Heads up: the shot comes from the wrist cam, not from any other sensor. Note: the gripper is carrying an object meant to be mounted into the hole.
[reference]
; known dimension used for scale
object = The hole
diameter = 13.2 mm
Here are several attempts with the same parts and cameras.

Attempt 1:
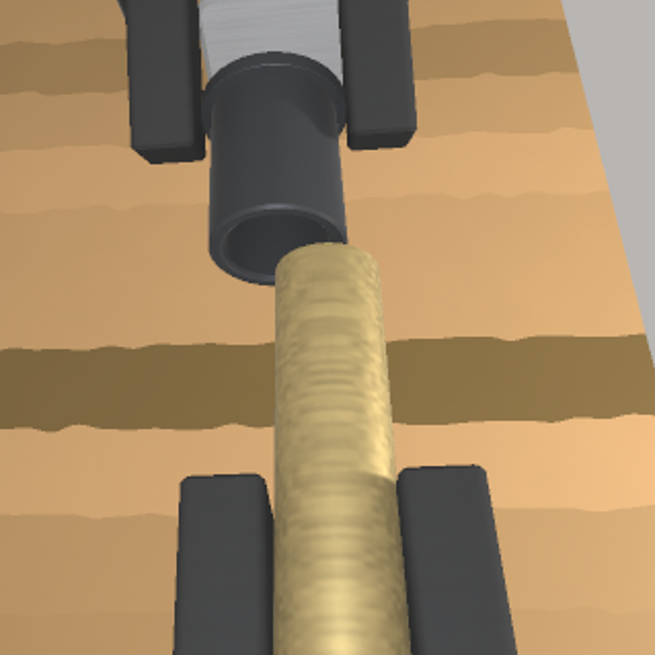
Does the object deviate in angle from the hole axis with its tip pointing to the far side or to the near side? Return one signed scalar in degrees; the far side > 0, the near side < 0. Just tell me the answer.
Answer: 1
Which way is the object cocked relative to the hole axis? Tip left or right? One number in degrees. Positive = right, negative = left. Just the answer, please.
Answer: 2
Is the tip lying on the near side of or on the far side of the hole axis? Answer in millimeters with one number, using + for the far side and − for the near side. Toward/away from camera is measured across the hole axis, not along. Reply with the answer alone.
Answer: 1.1
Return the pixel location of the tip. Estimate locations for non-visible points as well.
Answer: [327, 273]
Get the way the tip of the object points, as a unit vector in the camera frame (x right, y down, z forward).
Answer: [0.03, -0.77, 0.64]

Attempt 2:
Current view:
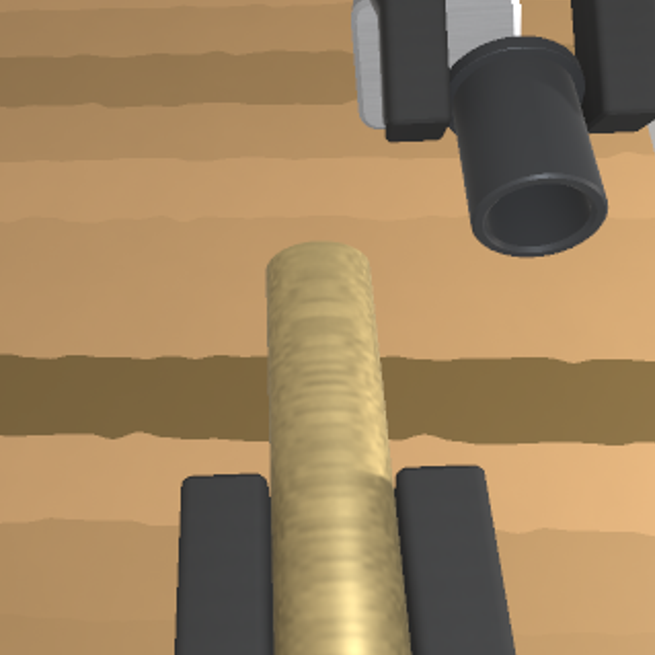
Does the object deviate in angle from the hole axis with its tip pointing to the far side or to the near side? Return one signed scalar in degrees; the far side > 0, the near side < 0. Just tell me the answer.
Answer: -2
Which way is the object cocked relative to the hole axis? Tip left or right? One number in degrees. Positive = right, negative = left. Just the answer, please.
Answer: -2
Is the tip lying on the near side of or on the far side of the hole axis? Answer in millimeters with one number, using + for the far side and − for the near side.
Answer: -8.9
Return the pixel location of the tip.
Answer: [317, 271]
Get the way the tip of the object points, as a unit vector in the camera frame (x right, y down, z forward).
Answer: [0.00, -0.78, 0.62]

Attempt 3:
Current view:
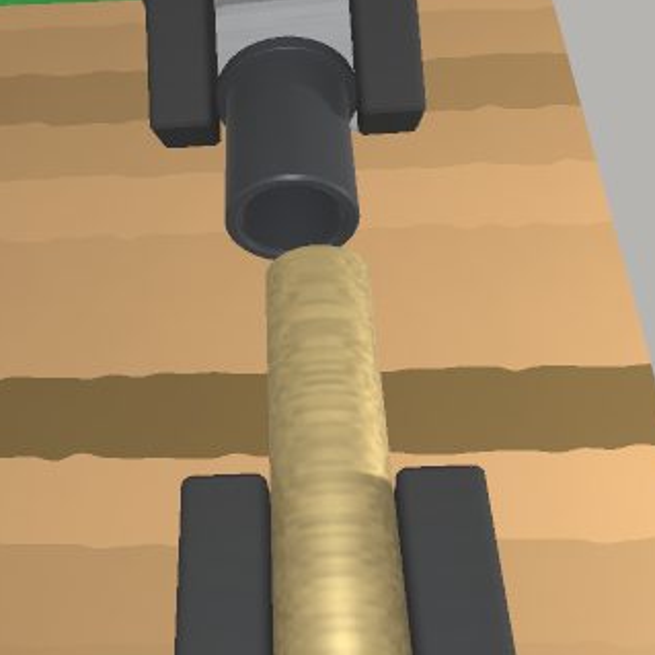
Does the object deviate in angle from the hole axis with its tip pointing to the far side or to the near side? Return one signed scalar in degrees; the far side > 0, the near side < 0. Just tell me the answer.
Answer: 0
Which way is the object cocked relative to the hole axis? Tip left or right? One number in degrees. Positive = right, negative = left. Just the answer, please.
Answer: 0
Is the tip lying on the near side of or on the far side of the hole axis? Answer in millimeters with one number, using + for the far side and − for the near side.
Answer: 0.9
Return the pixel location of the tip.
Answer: [317, 277]
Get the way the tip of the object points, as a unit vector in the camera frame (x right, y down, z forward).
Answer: [0.00, -0.75, 0.66]

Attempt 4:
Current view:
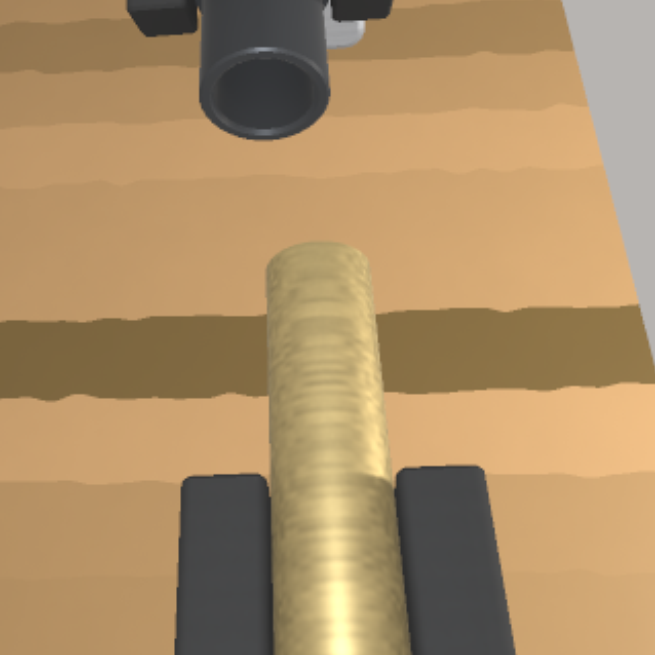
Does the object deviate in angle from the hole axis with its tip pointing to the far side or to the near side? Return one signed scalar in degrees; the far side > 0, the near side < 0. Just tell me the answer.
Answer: 0
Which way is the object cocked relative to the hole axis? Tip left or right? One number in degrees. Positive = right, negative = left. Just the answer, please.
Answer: 0
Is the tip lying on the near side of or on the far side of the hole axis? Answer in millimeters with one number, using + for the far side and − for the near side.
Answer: 7.0
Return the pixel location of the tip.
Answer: [317, 271]
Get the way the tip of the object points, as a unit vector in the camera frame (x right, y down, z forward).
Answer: [0.00, -0.78, 0.62]

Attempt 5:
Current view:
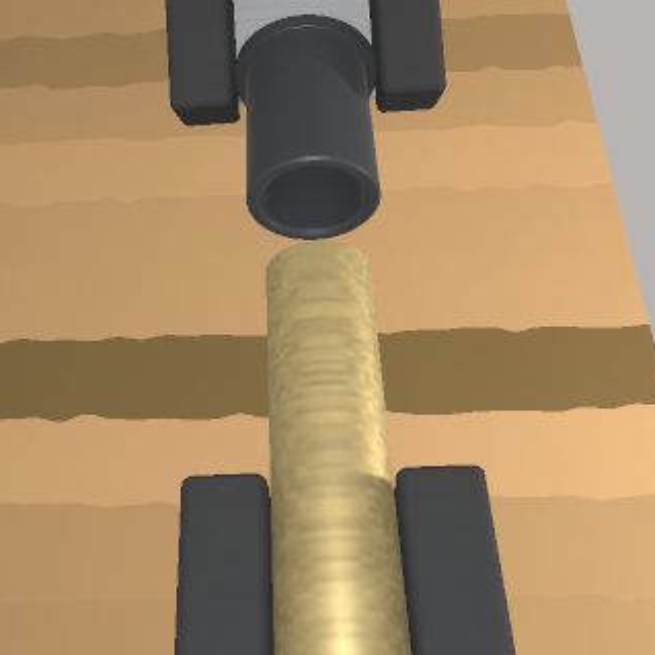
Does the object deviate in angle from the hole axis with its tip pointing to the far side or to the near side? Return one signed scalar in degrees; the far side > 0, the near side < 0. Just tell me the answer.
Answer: 0
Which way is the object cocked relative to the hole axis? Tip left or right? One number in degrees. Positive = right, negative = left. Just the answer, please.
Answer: 0
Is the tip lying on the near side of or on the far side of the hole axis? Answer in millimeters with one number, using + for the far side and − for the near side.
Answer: 0.0
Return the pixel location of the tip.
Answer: [317, 271]
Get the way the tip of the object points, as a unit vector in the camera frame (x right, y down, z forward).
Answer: [0.00, -0.78, 0.62]

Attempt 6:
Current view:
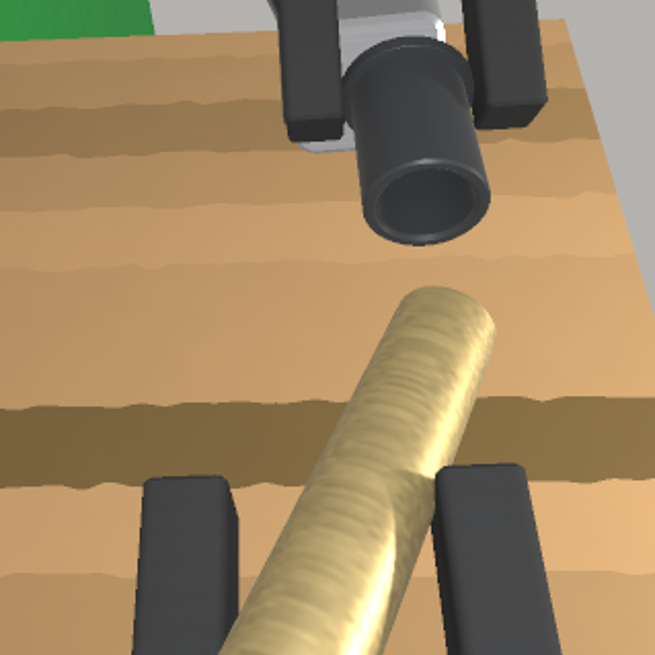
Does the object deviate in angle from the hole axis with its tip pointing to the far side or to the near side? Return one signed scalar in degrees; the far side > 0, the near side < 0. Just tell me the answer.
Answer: 18
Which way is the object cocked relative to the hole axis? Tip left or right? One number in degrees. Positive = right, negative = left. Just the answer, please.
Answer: 21
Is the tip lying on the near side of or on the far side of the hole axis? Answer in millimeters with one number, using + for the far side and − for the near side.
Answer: 3.0
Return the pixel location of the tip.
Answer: [445, 327]
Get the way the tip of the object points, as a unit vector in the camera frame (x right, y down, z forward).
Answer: [0.43, -0.51, 0.75]

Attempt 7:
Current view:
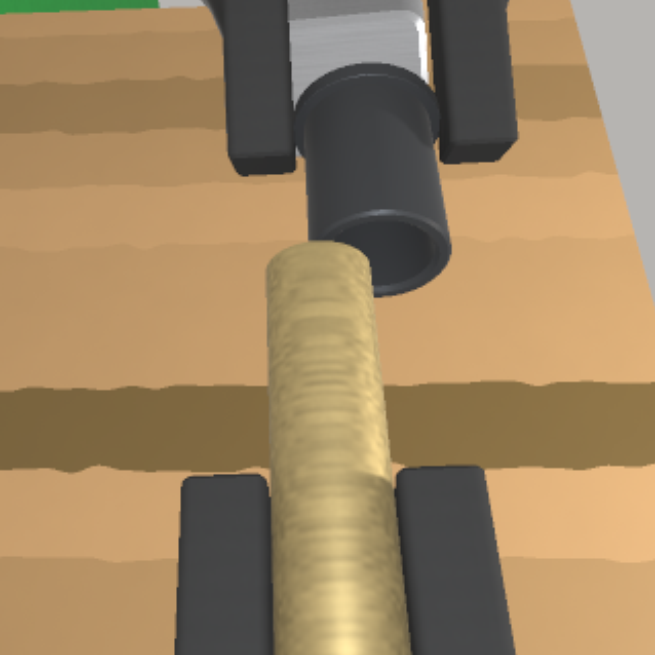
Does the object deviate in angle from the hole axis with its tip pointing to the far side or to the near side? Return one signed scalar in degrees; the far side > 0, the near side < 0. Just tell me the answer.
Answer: -3
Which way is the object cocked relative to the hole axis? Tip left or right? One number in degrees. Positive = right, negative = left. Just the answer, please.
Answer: 0
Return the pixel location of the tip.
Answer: [317, 271]
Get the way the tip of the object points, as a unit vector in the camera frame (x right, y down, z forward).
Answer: [0.00, -0.78, 0.62]

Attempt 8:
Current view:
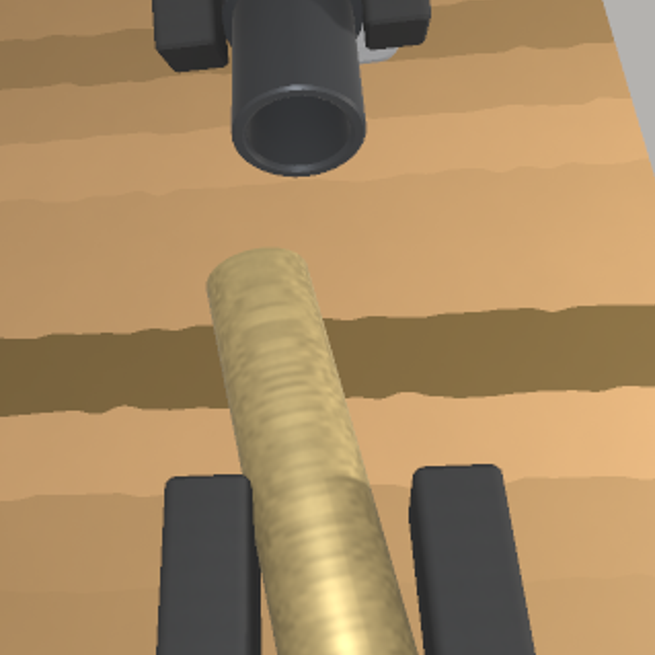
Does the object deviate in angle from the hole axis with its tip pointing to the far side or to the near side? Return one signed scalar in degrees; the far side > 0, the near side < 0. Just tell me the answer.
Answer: 1
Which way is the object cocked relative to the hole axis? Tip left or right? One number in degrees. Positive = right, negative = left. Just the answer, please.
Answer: -11
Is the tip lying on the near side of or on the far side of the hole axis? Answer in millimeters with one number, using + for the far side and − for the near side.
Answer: 6.5
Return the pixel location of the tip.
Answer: [257, 279]
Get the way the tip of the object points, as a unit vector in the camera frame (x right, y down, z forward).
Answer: [-0.18, -0.75, 0.64]
